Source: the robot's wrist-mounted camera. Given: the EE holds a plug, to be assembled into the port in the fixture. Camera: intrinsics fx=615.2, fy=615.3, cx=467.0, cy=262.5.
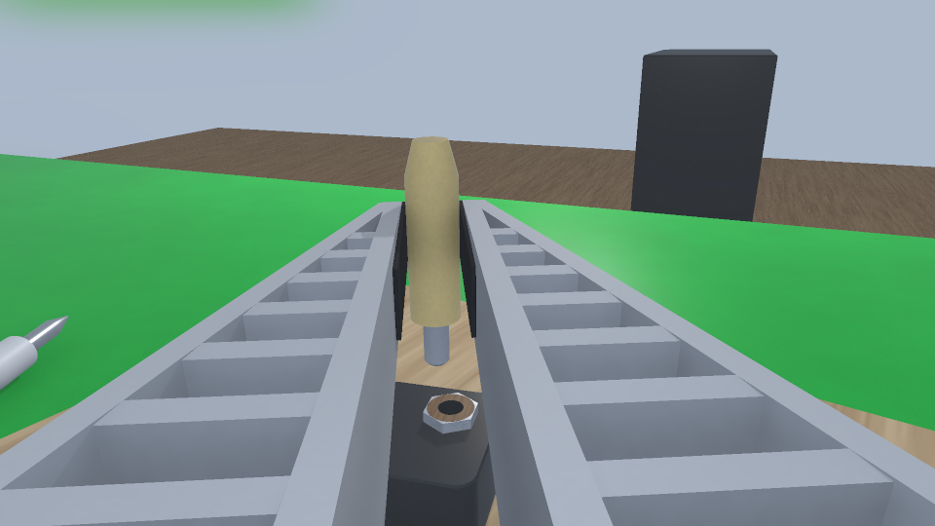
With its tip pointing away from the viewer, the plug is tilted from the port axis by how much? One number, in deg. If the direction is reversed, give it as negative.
0
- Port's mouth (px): (450, 407)
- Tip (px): (437, 361)
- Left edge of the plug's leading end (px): (428, 362)
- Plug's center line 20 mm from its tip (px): (434, 276)
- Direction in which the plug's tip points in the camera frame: [0.01, 0.94, 0.35]
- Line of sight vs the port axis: 56°
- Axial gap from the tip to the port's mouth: 1.15 cm
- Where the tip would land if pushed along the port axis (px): (438, 406)
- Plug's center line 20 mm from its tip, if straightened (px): (434, 276)
